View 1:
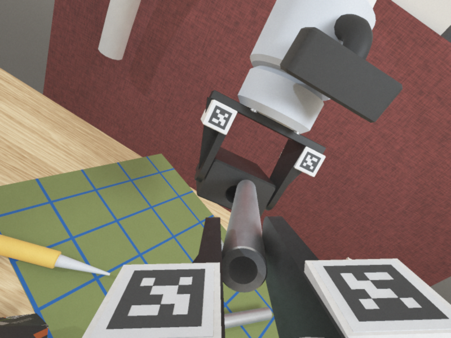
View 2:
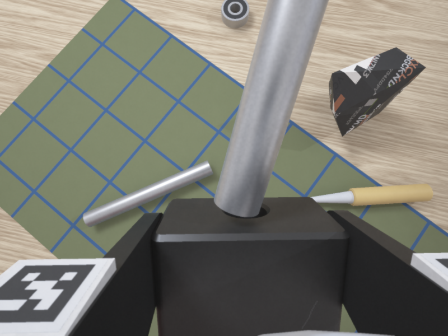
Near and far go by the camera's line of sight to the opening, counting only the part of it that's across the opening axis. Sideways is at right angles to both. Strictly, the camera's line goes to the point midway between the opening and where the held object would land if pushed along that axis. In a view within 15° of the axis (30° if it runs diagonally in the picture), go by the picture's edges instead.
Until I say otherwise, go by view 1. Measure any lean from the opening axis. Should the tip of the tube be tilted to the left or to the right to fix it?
The tip should be tilted to the left.
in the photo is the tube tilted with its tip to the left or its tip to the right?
right
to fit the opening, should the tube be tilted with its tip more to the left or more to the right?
left
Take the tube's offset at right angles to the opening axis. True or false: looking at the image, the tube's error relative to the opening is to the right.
True
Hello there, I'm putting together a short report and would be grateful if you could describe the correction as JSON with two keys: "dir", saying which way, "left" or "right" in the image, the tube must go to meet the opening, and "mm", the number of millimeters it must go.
{"dir": "left", "mm": 8.9}
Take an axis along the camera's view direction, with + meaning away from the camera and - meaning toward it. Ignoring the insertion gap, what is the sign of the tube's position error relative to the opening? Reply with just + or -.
-
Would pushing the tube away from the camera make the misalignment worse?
No
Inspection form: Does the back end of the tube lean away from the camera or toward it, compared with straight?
The back end leans 14° toward the camera.
